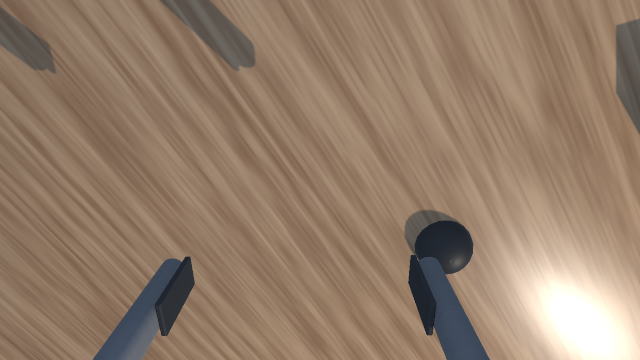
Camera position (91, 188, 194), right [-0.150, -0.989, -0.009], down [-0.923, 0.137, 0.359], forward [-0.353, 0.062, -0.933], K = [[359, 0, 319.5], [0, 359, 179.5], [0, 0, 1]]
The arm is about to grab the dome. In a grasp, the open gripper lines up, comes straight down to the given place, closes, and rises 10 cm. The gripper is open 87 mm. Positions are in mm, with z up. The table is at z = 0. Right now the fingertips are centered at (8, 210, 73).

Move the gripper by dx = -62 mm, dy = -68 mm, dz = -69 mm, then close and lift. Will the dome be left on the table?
Yes.

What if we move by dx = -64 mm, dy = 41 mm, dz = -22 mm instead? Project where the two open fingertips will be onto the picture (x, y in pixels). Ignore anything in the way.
(165, 354) and (328, 354)

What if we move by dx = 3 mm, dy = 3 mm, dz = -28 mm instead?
(204, 229) and (387, 228)

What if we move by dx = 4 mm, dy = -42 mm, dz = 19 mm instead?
(288, 277) and (543, 276)

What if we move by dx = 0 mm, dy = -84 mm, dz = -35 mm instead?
(385, 205) and (567, 203)

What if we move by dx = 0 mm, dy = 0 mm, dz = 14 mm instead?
(179, 291) and (416, 290)

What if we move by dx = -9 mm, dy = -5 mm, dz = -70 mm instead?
(244, 212) and (391, 211)

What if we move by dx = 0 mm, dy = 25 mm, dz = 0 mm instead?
(134, 277) and (347, 276)
